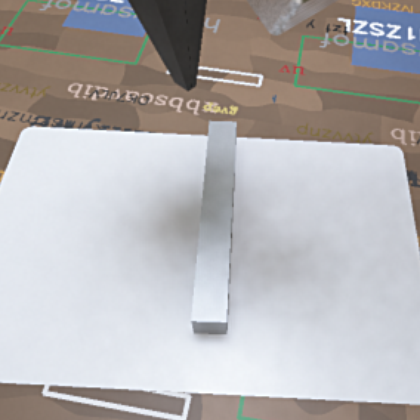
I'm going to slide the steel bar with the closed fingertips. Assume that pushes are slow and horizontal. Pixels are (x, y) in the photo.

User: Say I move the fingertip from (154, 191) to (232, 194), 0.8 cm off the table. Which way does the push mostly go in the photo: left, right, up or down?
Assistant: right

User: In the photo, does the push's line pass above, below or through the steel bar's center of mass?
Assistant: Above it

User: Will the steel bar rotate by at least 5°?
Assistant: Yes
